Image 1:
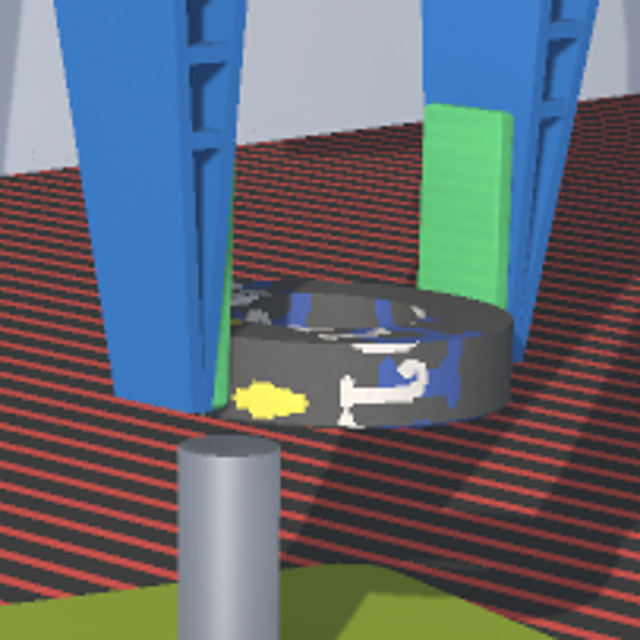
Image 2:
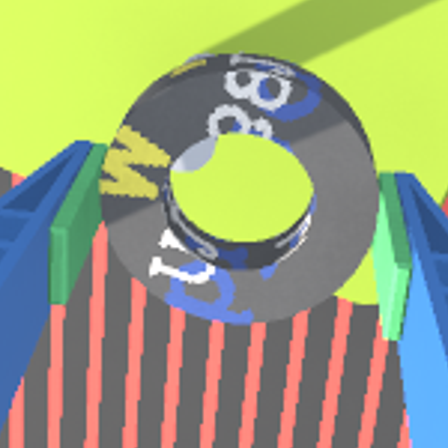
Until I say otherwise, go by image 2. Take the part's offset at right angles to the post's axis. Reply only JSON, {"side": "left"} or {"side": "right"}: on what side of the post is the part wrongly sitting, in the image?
{"side": "right"}

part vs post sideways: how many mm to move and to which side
9.8 mm, left

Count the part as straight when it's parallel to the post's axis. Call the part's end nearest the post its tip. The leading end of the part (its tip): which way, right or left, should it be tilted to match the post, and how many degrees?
Right, 2°

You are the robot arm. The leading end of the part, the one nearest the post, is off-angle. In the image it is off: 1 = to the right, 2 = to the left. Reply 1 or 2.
2

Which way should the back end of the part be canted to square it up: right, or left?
It should be canted left.
